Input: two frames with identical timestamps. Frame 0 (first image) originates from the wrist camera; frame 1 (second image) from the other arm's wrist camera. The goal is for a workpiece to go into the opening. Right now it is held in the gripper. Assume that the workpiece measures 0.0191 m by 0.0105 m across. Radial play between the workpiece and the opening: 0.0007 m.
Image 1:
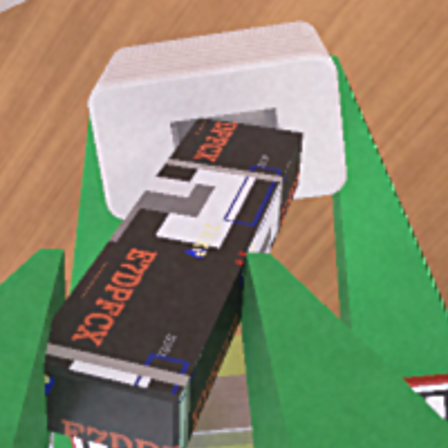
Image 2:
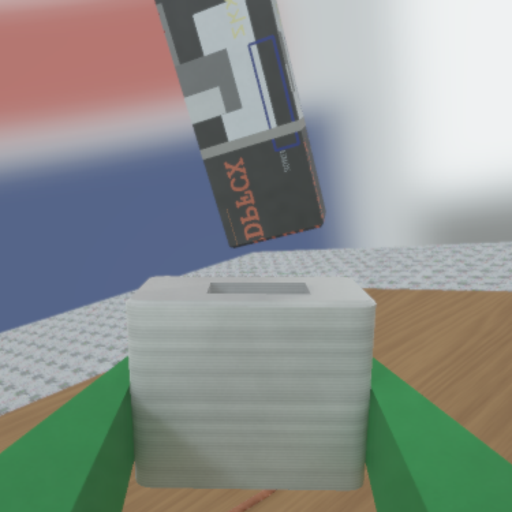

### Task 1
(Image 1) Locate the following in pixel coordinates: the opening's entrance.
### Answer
(226, 144)
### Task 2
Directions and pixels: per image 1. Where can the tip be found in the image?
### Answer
(249, 149)
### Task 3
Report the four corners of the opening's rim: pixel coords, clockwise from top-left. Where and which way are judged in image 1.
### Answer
(169, 122), (276, 107), (283, 166), (179, 180)
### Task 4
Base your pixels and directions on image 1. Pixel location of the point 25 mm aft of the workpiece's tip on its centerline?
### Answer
(211, 216)
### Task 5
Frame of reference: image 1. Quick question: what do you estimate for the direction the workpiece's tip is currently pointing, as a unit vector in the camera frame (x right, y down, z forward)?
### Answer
[0.34, -0.47, 0.81]
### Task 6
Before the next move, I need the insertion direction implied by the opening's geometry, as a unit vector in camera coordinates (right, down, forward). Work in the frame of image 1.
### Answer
[0.09, -0.35, 0.93]
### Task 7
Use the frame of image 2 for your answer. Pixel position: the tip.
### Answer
(279, 232)
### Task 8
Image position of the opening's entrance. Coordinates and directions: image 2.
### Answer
(258, 287)
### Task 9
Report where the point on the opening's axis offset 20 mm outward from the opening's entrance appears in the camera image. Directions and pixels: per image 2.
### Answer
(259, 187)
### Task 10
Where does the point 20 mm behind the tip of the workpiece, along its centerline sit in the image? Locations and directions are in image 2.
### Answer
(252, 132)
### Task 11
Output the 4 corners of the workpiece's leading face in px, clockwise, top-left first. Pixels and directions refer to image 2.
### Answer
(242, 236), (323, 216), (320, 227), (234, 248)
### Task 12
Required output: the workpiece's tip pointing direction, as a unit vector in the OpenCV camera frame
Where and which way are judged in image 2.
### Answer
[0.29, 0.89, 0.35]
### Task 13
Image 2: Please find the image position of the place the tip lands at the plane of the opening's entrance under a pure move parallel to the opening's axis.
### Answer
(278, 286)
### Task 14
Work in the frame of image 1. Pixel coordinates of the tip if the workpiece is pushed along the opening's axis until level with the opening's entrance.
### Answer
(247, 132)
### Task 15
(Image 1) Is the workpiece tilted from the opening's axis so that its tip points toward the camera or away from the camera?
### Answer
toward
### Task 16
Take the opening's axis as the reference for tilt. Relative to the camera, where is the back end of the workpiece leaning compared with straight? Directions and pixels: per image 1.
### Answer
Away from the camera
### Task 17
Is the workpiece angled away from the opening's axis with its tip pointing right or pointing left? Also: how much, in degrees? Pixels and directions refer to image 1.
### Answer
16° right
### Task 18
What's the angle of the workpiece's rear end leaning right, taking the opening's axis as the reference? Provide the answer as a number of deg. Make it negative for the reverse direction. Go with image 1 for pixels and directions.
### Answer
-16
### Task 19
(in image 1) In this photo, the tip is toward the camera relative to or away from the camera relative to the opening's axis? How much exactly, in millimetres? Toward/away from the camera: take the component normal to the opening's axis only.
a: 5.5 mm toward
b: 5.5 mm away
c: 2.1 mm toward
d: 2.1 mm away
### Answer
c
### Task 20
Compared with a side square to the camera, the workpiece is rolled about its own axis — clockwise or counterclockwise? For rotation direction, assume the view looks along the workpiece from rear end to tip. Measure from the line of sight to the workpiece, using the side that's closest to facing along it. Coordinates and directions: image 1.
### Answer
counterclockwise
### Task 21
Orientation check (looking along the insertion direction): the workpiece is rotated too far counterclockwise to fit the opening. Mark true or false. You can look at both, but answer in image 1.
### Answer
False
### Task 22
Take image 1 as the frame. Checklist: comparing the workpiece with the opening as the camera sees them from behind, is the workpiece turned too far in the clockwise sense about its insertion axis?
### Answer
Yes
